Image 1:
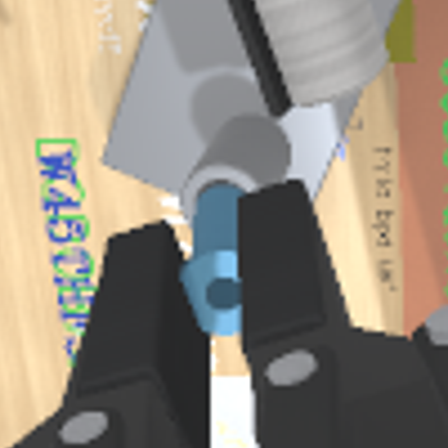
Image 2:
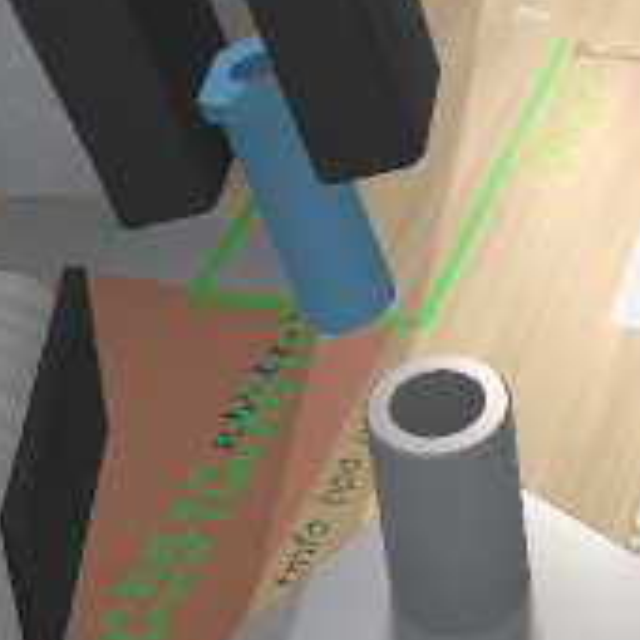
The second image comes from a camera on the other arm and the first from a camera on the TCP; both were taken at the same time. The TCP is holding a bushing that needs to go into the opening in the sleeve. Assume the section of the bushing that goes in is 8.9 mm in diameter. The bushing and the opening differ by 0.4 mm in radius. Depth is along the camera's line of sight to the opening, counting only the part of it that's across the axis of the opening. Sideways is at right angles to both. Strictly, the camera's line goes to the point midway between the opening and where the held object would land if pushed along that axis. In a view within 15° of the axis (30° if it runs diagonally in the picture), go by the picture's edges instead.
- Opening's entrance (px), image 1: (222, 206)
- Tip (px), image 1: (224, 213)
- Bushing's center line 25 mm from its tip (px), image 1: (224, 291)
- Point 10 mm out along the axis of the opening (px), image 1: (208, 233)
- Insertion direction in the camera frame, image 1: [0.22, -0.35, 0.91]
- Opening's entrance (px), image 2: (437, 403)
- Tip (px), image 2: (350, 303)
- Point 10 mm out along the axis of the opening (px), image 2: (426, 322)
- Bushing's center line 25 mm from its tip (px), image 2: (257, 72)
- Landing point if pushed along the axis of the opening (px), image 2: (371, 441)
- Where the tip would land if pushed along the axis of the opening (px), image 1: (247, 169)
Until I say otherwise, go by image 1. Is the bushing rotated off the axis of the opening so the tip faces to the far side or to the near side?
Far side
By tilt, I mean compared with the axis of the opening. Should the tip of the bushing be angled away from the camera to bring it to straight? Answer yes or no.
no
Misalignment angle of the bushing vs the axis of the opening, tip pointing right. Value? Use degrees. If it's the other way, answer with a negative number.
-11
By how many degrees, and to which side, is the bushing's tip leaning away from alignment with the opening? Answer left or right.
11 degrees, left
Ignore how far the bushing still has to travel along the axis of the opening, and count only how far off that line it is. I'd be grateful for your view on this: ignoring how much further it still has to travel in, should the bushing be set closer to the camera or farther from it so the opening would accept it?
farther
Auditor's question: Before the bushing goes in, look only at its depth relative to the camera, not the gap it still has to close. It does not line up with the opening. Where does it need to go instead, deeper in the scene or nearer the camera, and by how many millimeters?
Deeper in the scene, 7.8 mm
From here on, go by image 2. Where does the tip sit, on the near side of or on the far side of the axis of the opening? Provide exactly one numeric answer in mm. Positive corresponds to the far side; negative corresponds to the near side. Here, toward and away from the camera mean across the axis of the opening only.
-3.9
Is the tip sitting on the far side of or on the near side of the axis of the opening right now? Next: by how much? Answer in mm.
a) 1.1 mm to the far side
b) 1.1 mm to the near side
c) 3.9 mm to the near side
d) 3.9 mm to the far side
c
